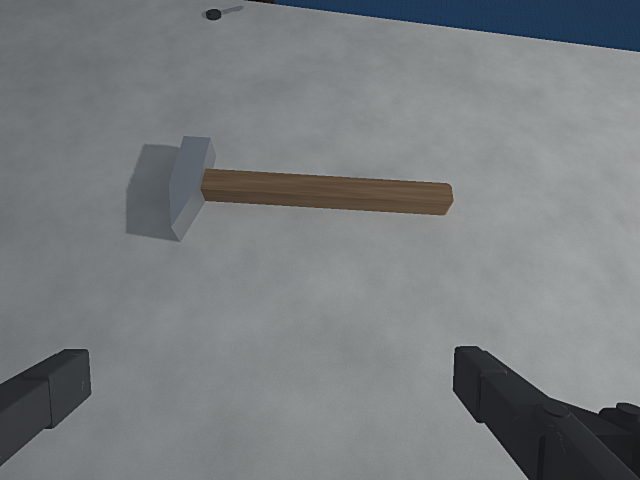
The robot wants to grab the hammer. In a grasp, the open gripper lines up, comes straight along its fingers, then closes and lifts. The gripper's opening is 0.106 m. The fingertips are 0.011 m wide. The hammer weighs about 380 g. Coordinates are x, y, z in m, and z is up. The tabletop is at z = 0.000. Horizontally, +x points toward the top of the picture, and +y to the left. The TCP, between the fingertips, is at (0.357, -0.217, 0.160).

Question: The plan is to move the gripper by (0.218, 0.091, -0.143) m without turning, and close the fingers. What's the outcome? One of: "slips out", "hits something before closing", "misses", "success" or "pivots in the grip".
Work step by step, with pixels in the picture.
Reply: Open fingertips: (139, 145) and (258, 146)
Their height above the table: 0.017 m
Way in: clear.
The fingers overlap it by 0.013 m from their tips.
Width at the pads: 0.024 m
Once gripped, the pads press on it head-on.
Weight: about 380 g
Center of mass: (209, 180)
The pads can hold that.
Answer: success
